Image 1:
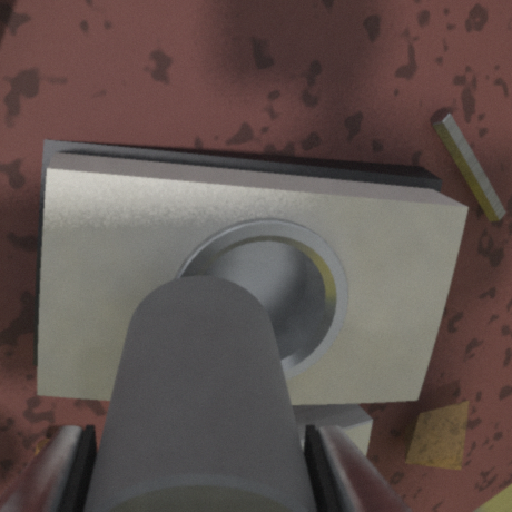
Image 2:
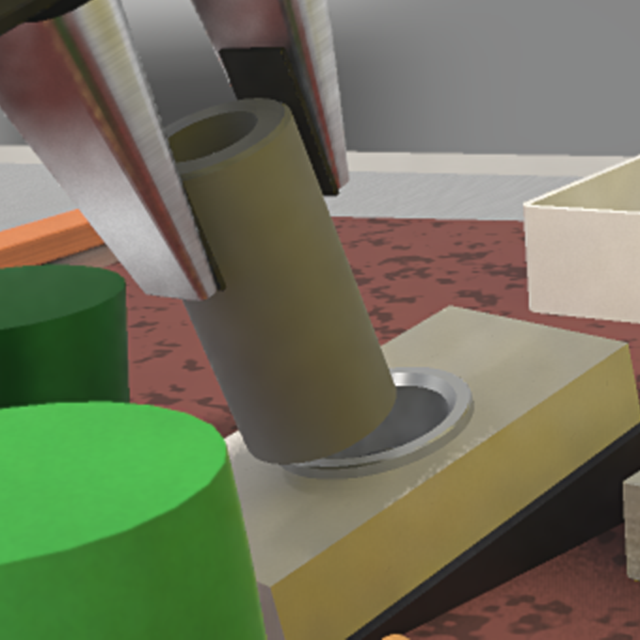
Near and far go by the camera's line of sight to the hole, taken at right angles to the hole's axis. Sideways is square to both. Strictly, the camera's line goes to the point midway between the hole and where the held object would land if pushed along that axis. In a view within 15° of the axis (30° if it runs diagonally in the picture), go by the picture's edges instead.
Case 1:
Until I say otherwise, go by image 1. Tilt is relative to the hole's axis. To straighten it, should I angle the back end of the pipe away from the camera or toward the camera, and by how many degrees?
Away from the camera, 4 degrees
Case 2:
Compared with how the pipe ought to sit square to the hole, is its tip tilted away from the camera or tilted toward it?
Away from the camera
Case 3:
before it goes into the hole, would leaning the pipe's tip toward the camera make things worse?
no
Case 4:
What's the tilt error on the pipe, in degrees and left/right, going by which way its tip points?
8° right
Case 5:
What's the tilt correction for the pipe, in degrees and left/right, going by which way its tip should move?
8° left
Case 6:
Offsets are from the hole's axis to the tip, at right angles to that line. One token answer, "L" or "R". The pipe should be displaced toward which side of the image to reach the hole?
R
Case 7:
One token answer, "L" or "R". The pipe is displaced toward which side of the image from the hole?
L
